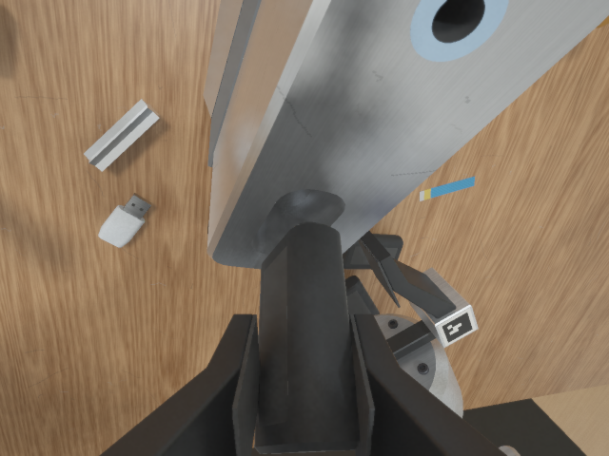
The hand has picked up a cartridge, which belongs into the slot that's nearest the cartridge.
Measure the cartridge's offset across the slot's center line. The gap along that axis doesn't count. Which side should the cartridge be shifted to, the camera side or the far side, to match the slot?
The camera side, 8 mm.
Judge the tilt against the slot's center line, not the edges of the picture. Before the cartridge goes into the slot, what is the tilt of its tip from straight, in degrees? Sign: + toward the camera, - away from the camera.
-2°
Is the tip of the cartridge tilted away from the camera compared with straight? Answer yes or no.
yes
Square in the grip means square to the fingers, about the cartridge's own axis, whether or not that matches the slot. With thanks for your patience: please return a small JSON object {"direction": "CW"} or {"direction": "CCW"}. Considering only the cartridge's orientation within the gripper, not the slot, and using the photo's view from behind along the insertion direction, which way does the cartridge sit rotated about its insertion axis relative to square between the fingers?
{"direction": "CW"}
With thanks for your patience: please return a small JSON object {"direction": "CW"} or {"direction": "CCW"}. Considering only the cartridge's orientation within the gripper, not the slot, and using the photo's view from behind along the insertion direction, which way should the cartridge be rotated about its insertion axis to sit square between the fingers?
{"direction": "CCW"}
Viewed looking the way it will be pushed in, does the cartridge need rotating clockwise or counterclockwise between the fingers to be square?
counterclockwise
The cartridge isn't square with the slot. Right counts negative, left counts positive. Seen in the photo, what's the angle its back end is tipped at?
3°
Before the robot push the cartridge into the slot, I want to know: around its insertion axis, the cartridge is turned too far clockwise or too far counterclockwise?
Too far clockwise
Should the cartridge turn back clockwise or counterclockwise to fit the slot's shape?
counterclockwise
